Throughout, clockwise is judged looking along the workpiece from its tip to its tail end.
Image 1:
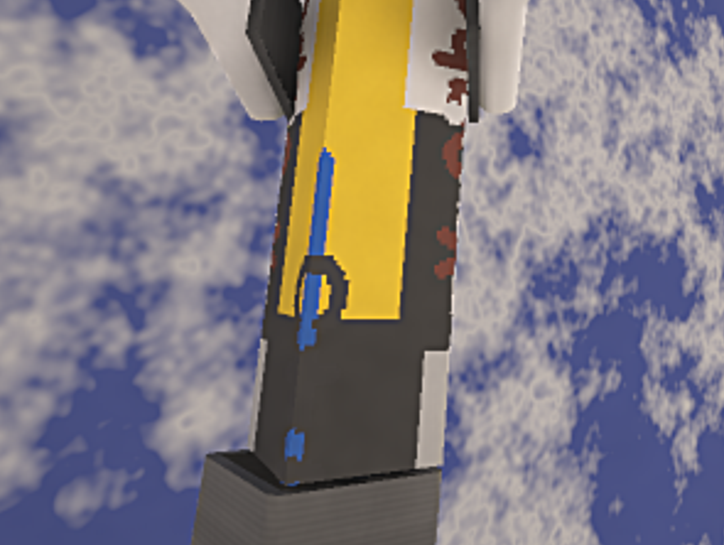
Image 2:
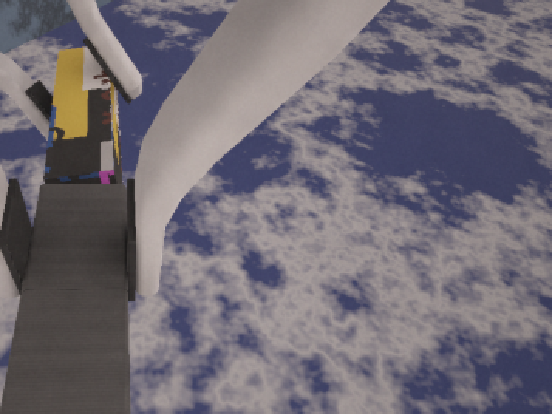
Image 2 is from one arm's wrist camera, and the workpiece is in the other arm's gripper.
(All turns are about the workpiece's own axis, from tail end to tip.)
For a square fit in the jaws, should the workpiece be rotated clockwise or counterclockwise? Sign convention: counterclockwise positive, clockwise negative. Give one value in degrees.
28.4
